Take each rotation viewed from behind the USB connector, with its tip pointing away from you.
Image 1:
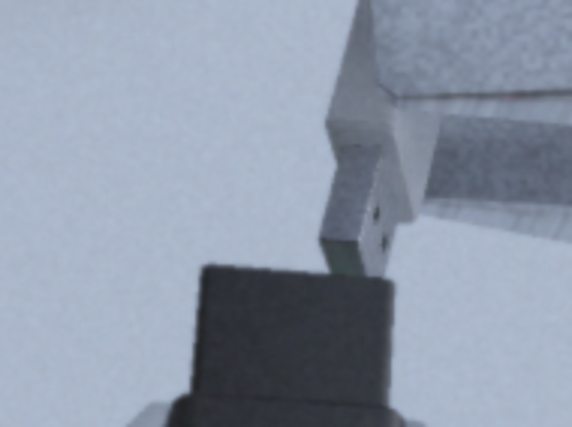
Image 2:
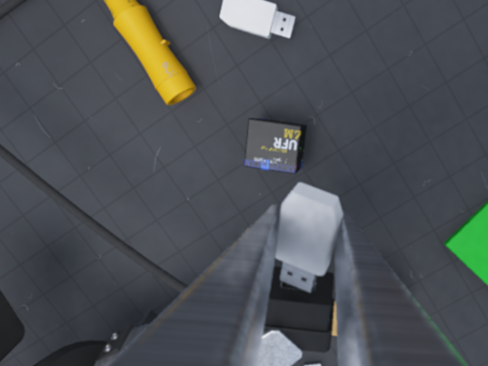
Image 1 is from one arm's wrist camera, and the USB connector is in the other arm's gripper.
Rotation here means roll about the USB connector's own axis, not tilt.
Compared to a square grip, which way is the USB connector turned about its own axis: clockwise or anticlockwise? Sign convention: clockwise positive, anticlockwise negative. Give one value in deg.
19
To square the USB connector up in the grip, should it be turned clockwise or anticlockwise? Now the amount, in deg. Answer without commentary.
19 deg anticlockwise
